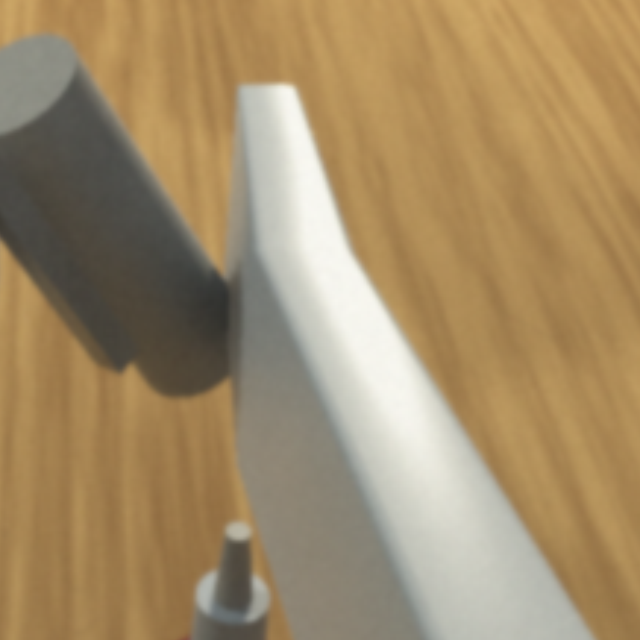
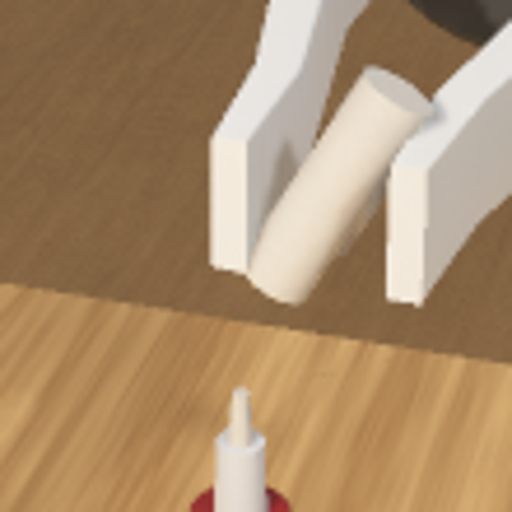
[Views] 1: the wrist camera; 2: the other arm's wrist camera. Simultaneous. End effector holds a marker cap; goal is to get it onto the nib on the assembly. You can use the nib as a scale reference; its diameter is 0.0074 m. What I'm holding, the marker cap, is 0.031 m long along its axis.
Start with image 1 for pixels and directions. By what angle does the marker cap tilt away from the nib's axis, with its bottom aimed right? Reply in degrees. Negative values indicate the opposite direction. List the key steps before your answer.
Bottom at (197, 349)
30 mm back along its center line: (23, 98)
If it were straight, that would be at (218, 20)
The difference has a component of 184.6 px left
At about 13.87 px/mm, that's 184.6 / 13.87 = 13.3 mm
Its tail end leans asin(13.3 / 30) = 26° that way, so its bottom points right
So: 26

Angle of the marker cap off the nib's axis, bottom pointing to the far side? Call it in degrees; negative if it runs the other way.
15

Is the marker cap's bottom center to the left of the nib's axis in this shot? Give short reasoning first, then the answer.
Bottom at (197, 349), nib at (238, 531)
Gap along the axis ≈ 19.2 mm
Pushed straight on, it lands at (185, 524)
Its miss has a component of 53.0 px left
Scale that way ≈ 11.43 px/mm
Offset = 53.0 / 11.43 = 4.6 mm
So: yes
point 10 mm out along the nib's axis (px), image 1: (246, 443)
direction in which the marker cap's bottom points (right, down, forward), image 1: [0.43, 0.68, 0.60]
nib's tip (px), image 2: (240, 393)
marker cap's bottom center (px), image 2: (272, 280)
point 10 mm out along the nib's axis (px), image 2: (240, 330)
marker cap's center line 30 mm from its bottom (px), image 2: (392, 100)
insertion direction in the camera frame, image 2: [0.01, 0.90, 0.44]
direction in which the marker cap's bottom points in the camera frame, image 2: [-0.49, 0.79, 0.37]
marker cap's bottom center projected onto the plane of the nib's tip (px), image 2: (271, 402)

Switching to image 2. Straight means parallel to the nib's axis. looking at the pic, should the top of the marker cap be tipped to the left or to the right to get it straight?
left

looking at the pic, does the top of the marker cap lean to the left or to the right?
right
